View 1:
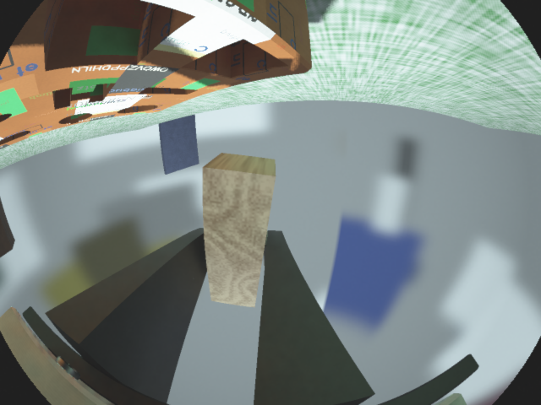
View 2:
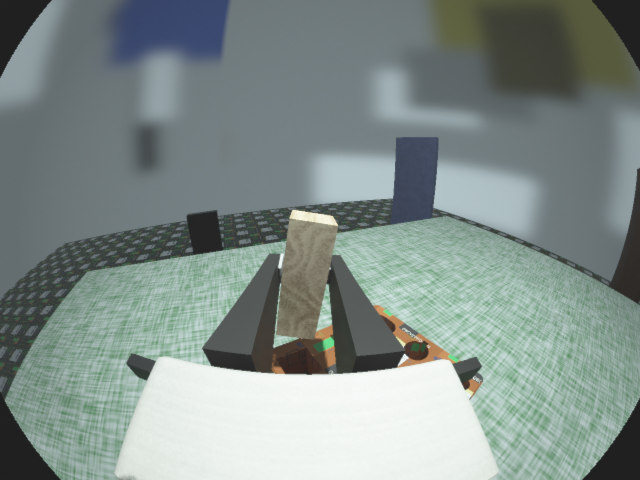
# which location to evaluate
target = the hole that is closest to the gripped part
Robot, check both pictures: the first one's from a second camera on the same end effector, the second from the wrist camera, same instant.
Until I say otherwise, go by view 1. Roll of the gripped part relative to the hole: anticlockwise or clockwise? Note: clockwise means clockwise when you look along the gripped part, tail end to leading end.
Clockwise
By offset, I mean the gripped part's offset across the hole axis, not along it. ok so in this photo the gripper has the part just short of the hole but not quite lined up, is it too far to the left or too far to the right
too far to the right
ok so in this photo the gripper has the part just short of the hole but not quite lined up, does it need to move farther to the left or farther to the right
farther to the left
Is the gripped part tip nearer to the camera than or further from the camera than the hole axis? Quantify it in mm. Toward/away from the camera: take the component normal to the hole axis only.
Further, 6.2 mm
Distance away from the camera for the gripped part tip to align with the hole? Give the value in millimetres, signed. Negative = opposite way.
-6.2
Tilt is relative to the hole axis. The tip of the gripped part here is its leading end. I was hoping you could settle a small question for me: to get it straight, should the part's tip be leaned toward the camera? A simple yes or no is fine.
No
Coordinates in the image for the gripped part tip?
(243, 162)
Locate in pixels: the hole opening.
(235, 63)
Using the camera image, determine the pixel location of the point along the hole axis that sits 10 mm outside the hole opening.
(236, 91)
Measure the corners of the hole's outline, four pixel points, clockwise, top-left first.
(180, 68), (243, 39), (287, 65), (231, 78)
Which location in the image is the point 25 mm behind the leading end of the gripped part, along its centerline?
(238, 220)
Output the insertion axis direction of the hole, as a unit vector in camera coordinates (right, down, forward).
[-0.03, -0.93, -0.35]
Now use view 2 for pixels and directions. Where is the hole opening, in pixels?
(299, 364)
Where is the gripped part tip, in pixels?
(295, 325)
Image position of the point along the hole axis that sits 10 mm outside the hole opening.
(298, 356)
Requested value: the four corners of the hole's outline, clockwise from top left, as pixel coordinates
(276, 359), (306, 347), (323, 369), (291, 383)
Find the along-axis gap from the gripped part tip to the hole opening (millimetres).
35.0 mm
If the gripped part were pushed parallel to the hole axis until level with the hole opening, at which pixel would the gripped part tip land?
(299, 358)
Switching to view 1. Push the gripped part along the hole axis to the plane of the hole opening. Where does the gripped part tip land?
(239, 69)
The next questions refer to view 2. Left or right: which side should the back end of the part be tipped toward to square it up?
Left
